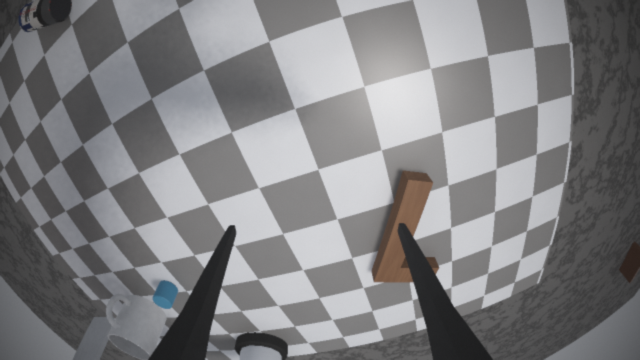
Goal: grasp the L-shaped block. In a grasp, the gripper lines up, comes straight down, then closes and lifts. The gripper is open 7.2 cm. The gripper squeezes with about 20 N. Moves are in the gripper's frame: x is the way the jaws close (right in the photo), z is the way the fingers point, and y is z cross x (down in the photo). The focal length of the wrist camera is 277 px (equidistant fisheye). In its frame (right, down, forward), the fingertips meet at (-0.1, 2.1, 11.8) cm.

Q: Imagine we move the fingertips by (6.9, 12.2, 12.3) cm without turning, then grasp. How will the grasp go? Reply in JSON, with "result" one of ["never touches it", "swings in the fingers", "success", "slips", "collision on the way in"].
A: {"result": "success"}
